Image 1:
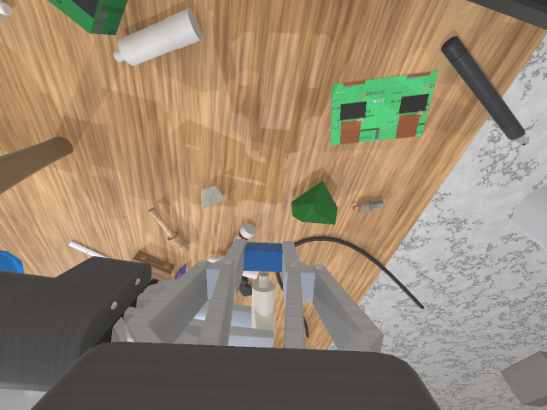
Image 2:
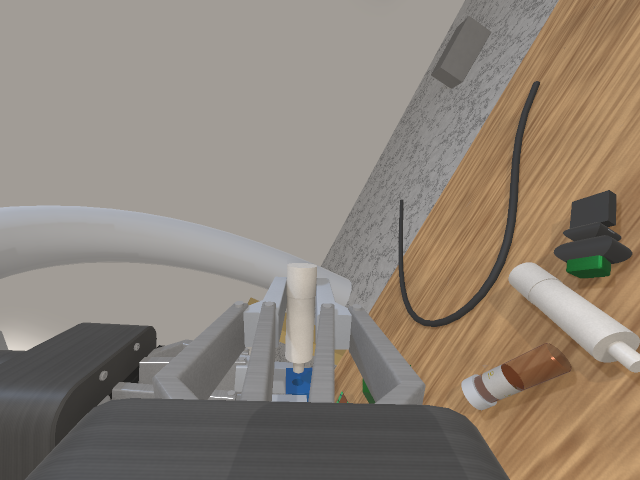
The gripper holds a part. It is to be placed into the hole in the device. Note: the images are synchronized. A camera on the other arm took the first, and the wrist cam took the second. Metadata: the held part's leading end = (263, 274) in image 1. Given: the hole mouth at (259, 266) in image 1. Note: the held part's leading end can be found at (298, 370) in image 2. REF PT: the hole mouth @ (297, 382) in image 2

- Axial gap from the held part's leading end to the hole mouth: 6 mm
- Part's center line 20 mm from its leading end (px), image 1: (263, 297)
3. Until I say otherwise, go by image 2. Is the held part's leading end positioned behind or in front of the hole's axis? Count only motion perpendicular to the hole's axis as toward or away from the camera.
Behind
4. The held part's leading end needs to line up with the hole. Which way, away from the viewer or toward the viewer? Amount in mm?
4 mm toward
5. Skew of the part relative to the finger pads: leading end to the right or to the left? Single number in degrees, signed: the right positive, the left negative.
-1
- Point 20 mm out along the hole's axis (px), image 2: (298, 353)
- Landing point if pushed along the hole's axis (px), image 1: (264, 266)
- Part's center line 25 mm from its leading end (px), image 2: (299, 334)
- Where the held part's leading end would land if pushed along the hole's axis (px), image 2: (298, 378)
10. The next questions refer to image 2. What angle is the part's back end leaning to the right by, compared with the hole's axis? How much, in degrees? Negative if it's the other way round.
0
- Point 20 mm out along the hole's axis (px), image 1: (259, 290)
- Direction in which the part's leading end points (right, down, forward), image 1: [0.03, -0.98, -0.20]
